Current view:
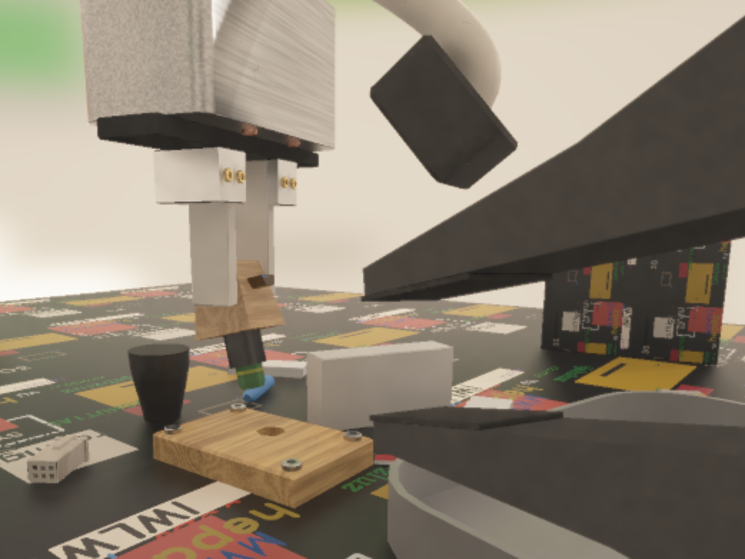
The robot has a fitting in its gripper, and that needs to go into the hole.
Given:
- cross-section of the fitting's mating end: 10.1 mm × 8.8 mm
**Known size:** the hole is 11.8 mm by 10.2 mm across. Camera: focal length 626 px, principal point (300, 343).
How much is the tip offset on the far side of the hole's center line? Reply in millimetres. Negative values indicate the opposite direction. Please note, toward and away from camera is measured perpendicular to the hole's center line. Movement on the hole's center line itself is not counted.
-2
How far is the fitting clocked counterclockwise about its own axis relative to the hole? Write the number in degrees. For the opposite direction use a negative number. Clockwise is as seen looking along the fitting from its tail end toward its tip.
+15
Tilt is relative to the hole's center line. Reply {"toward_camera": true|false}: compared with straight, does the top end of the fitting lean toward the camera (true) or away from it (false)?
{"toward_camera": false}
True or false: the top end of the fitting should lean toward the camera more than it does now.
True
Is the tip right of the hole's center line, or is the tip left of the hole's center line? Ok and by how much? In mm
6 mm left
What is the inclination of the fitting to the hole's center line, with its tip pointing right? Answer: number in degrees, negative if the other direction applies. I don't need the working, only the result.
+10
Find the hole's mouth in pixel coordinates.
(270, 431)
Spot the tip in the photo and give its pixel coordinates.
(253, 388)
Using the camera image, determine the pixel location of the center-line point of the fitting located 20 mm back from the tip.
(242, 335)
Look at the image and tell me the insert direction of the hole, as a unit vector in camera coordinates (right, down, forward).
[0.01, 0.98, 0.19]
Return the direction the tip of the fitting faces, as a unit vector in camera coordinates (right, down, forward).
[0.20, 0.98, 0.00]
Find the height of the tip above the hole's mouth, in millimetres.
18
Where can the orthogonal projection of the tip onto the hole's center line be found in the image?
(269, 386)
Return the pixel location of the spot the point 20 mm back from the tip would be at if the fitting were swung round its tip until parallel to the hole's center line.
(251, 335)
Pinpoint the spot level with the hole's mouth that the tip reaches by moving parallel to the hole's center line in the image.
(254, 433)
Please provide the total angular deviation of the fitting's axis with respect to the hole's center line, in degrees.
15
